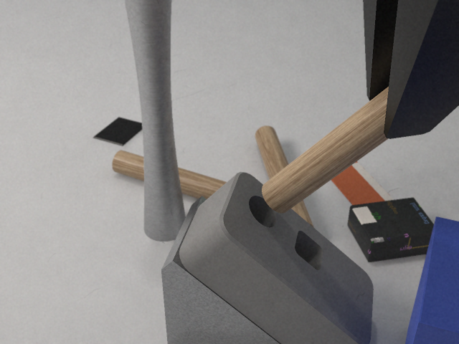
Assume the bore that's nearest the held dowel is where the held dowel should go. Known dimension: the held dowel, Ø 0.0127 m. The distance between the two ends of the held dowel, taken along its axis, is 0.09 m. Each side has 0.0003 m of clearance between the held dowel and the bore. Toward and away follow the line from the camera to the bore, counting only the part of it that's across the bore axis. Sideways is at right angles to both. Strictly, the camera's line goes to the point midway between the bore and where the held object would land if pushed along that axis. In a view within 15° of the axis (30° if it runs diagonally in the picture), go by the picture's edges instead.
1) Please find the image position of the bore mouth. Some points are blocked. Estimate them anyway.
[262, 211]
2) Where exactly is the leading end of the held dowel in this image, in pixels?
[275, 197]
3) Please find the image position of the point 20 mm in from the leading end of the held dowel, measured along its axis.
[314, 168]
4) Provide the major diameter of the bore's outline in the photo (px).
37 px
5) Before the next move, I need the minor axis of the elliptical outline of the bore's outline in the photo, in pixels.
20 px
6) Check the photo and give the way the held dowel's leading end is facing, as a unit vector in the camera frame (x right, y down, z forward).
[-0.61, 0.52, 0.60]
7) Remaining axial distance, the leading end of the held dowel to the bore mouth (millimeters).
7 mm
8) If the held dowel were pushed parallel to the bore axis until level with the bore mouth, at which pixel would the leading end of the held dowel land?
[262, 208]
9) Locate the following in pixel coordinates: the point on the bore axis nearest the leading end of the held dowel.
[276, 200]
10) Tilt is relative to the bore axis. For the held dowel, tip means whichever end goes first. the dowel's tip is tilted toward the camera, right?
no
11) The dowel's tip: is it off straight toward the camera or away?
Away, by 3°.
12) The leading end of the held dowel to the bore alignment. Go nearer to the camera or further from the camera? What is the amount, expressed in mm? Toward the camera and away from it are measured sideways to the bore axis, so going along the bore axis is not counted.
nearer, 1 mm
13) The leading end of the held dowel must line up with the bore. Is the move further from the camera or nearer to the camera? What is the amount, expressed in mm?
nearer, 1 mm
